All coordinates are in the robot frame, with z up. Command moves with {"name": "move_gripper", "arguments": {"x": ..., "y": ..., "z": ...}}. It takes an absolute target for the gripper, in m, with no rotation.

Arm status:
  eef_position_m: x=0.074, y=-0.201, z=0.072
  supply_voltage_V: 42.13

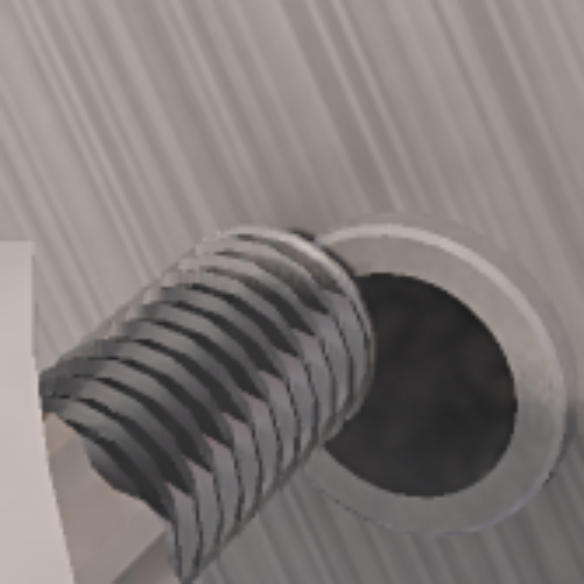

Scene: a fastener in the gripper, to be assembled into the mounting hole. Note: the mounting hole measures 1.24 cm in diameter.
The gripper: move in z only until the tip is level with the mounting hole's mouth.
{"name": "move_gripper", "arguments": {"x": 0.074, "y": -0.201, "z": 0.071}}
